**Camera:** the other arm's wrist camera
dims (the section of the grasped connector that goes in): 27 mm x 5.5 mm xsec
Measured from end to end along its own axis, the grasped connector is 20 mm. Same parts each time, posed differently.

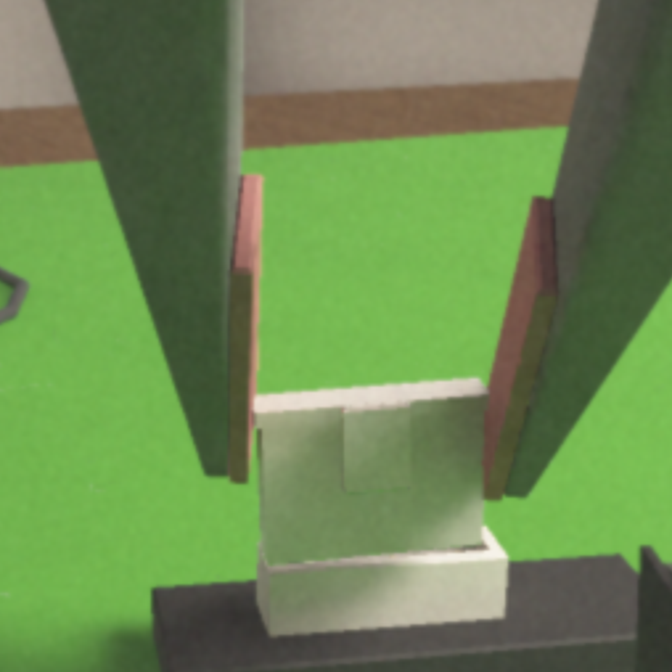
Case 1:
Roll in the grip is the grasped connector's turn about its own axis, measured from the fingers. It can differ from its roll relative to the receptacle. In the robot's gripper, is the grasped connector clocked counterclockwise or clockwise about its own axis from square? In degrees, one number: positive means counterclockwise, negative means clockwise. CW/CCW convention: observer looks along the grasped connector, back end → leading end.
11
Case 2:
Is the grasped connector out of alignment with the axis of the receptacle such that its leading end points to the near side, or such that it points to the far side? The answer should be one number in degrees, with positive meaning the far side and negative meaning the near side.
0
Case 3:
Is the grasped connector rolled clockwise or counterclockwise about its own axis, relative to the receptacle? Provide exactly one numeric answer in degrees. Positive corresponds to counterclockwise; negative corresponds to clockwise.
-2
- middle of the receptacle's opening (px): [382, 547]
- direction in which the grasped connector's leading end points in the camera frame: [0.02, 0.95, 0.30]

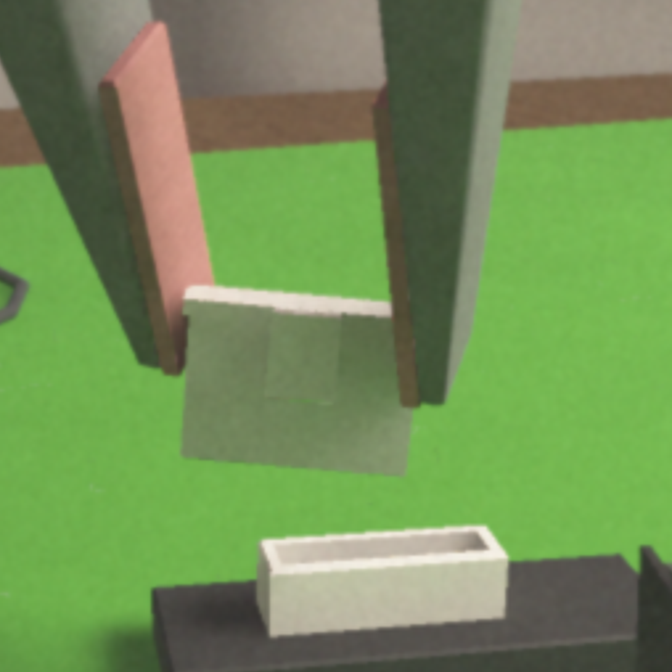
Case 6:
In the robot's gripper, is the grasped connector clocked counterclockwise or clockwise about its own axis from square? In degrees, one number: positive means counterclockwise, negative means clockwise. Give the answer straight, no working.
18
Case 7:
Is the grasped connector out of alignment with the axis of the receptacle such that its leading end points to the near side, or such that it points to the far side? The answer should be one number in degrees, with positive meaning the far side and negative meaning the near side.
0
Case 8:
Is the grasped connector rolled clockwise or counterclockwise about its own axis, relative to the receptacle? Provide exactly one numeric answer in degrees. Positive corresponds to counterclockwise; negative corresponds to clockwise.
-12
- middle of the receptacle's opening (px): [382, 547]
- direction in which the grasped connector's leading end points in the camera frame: [-0.09, 0.95, 0.30]

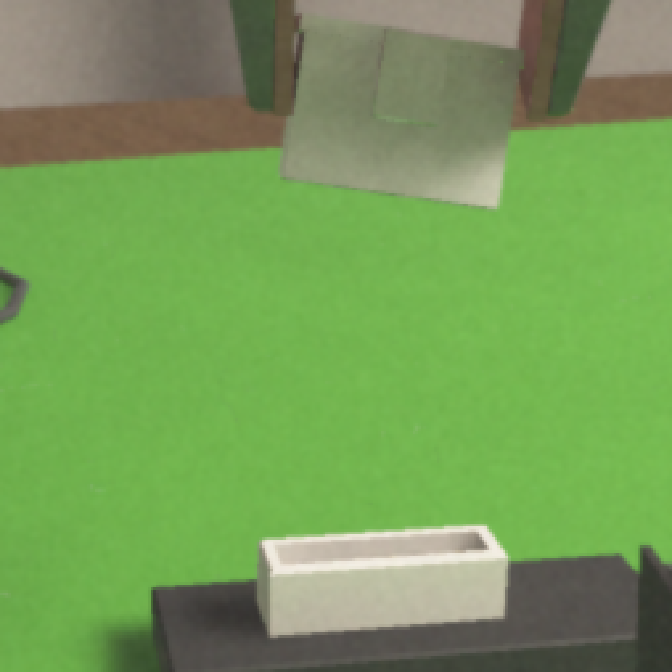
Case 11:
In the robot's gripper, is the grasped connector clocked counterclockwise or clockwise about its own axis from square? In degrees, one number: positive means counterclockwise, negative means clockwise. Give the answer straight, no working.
7
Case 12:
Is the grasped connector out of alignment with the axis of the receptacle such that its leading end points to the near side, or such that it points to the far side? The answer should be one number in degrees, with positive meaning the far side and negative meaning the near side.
-11
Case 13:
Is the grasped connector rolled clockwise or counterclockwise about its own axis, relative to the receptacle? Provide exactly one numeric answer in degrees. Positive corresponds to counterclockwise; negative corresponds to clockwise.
-3
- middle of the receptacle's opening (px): [382, 547]
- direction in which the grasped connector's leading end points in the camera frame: [-0.15, 0.98, 0.12]

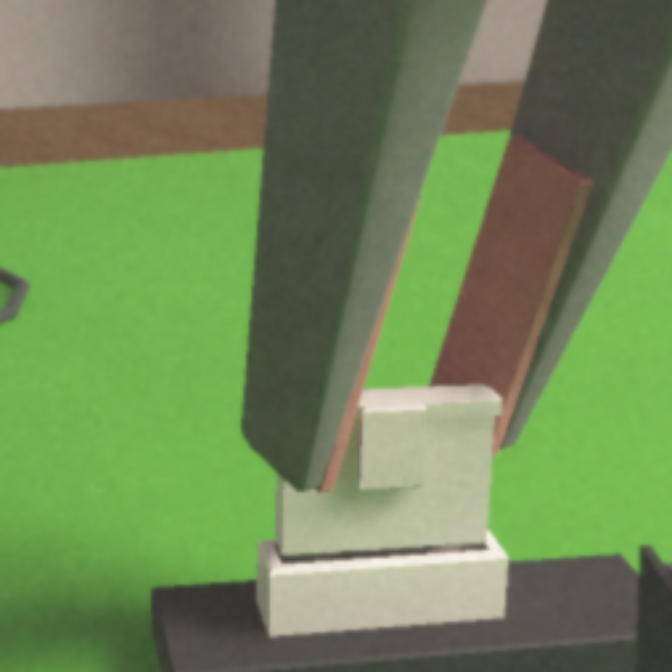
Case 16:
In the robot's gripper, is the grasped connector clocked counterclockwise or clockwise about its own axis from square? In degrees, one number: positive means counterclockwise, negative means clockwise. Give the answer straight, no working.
-28
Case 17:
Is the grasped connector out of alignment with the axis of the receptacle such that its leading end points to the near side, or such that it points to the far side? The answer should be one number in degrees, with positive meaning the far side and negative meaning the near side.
0
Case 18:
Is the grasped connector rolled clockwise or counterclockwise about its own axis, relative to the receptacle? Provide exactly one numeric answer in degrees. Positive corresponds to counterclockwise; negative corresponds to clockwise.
0
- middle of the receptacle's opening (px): [382, 547]
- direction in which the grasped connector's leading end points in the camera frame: [-0.03, 0.95, 0.30]

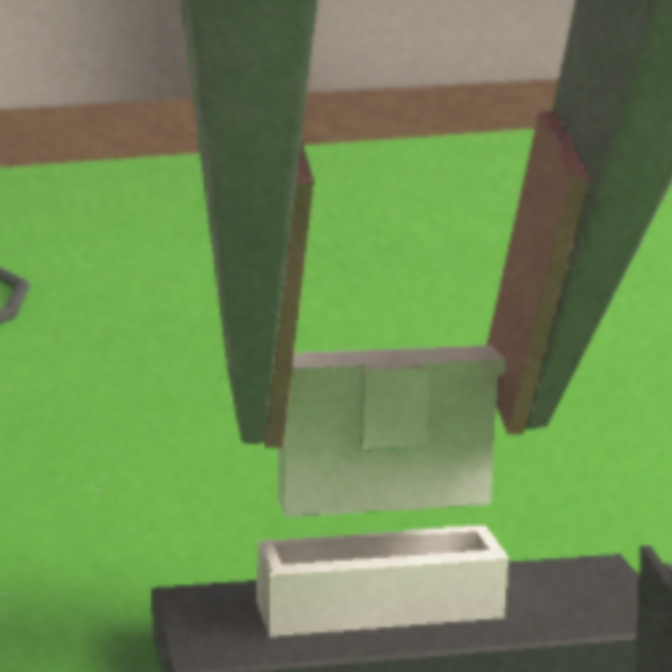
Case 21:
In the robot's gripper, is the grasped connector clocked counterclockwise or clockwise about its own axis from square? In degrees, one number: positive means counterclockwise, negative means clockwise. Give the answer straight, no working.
0
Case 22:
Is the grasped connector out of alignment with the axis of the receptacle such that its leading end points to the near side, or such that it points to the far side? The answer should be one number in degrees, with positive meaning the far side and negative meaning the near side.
0
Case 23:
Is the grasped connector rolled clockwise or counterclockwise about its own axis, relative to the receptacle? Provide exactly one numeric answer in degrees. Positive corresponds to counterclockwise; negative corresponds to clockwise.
0
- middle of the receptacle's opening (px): [382, 547]
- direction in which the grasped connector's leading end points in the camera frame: [-0.03, 0.95, 0.31]

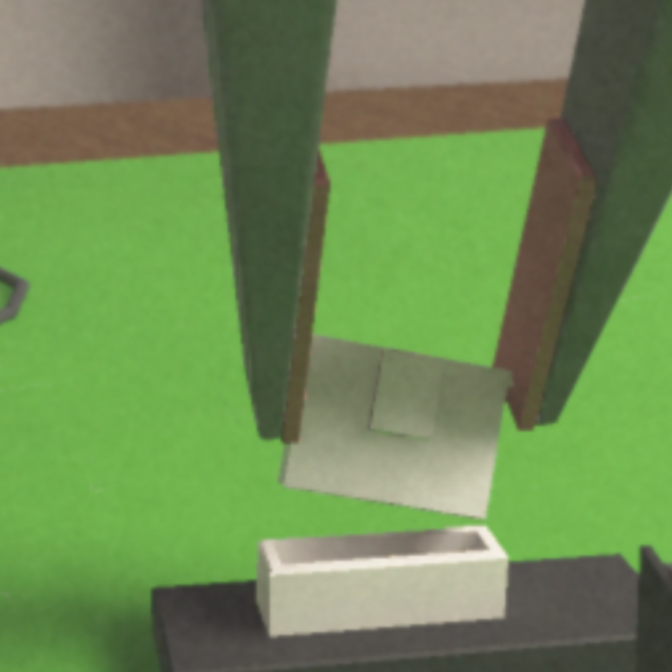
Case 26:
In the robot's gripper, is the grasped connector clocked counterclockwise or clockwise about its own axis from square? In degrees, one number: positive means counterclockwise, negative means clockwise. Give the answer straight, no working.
-1
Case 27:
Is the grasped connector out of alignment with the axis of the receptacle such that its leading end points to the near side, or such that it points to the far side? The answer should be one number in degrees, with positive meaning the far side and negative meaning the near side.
-20
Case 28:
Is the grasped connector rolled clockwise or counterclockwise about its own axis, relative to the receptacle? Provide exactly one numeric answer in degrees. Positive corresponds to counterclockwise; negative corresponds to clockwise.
-3
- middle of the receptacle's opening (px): [382, 547]
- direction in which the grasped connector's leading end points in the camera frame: [-0.17, 0.98, -0.03]

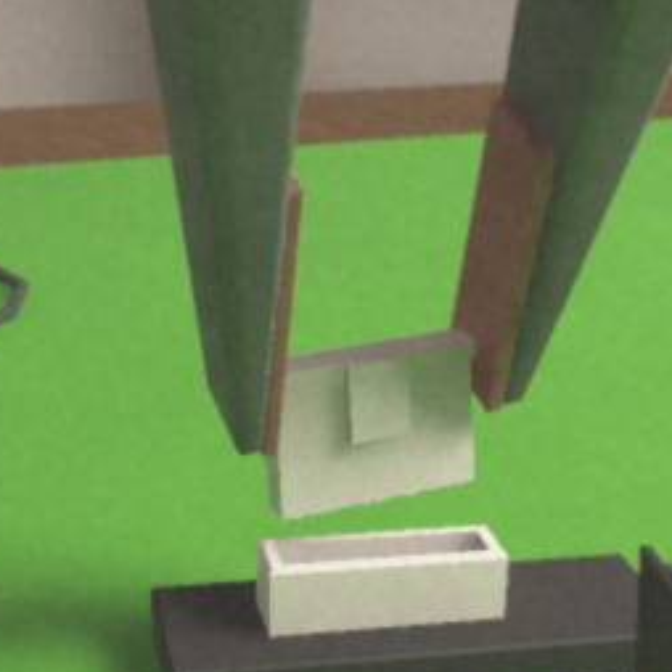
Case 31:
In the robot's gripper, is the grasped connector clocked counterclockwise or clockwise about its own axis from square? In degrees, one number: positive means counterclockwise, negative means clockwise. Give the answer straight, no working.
0
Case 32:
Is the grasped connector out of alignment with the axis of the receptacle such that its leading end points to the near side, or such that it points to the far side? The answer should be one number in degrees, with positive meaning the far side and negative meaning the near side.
1
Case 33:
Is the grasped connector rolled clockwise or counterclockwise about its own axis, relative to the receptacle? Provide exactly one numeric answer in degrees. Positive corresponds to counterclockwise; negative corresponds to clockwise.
9
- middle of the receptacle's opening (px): [382, 547]
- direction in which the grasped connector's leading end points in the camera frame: [0.05, 0.95, 0.32]

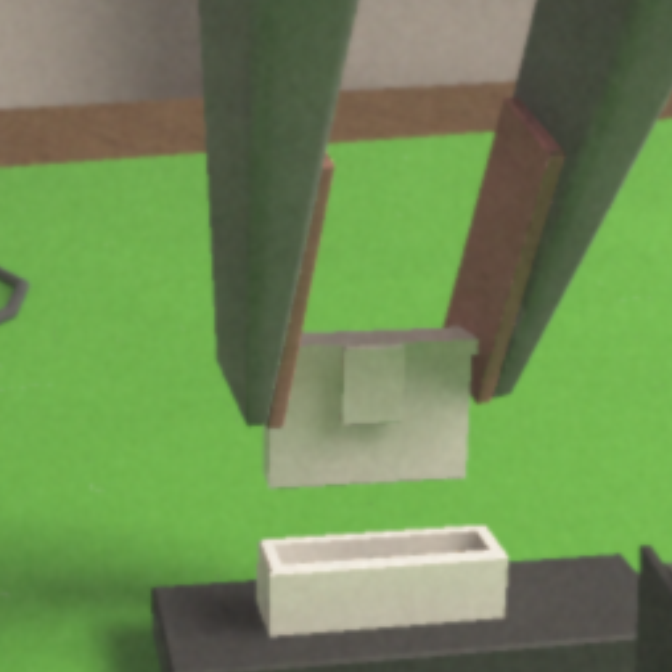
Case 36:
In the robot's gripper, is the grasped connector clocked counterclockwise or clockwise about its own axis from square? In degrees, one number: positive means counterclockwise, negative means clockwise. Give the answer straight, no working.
-12
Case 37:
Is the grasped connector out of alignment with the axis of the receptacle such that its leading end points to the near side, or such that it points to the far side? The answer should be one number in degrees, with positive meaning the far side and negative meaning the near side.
0
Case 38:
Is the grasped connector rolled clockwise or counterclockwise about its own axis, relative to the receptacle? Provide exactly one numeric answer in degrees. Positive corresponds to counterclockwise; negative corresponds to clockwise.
-1
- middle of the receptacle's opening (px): [382, 547]
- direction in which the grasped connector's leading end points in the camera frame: [-0.02, 0.95, 0.30]
